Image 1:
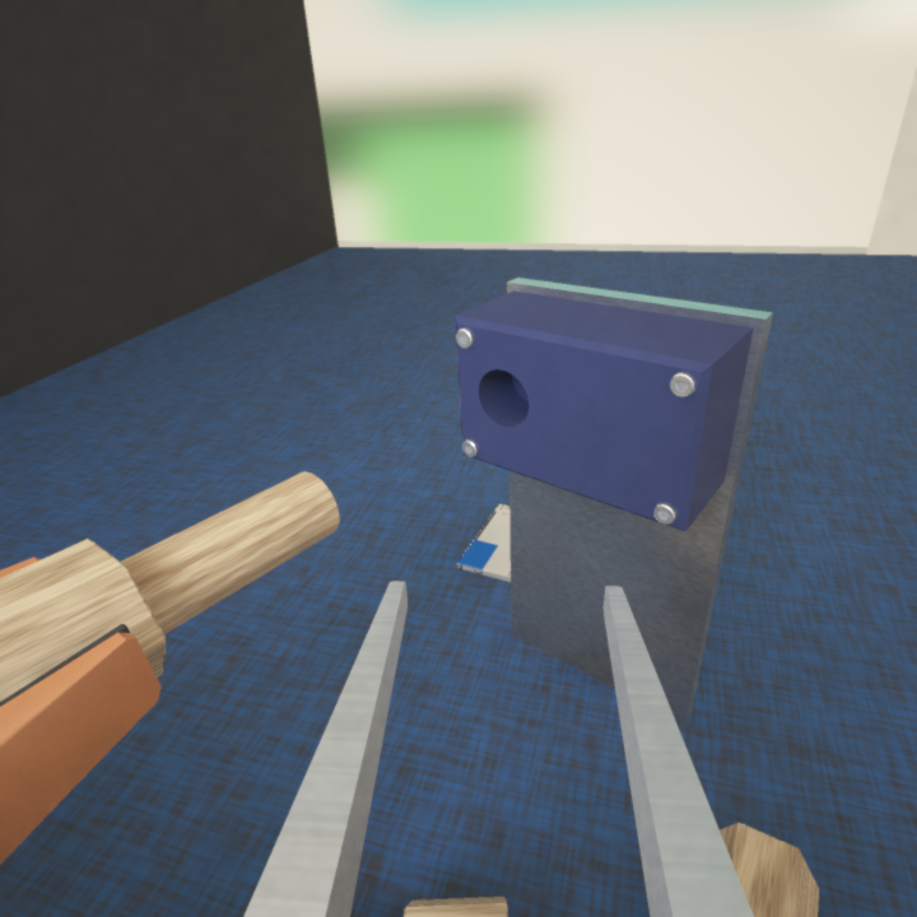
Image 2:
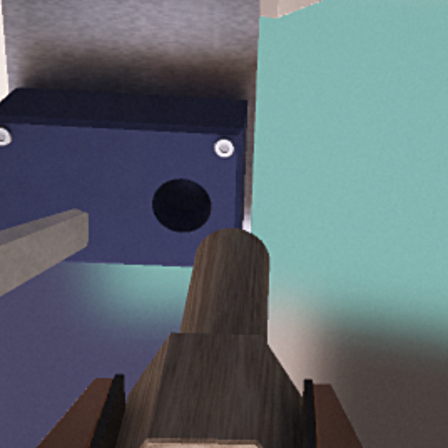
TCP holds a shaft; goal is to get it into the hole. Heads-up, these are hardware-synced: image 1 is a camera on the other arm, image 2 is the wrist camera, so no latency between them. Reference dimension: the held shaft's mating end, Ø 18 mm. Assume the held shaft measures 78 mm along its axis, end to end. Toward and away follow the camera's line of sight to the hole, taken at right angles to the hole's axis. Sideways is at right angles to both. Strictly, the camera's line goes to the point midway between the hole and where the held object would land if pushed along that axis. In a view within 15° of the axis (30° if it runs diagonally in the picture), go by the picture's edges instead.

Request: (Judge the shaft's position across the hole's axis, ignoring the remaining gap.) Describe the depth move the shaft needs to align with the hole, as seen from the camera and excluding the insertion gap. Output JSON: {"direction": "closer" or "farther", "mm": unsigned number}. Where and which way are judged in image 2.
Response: {"direction": "farther", "mm": 15}
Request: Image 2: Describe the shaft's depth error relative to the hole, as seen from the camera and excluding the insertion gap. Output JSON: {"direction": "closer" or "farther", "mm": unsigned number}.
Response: {"direction": "closer", "mm": 15}
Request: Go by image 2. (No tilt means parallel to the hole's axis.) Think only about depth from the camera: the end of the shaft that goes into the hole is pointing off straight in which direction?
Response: Toward the camera
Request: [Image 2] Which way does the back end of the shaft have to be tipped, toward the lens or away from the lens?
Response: Toward the lens
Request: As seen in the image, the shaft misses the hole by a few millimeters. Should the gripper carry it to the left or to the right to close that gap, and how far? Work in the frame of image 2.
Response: To the left, 17 mm
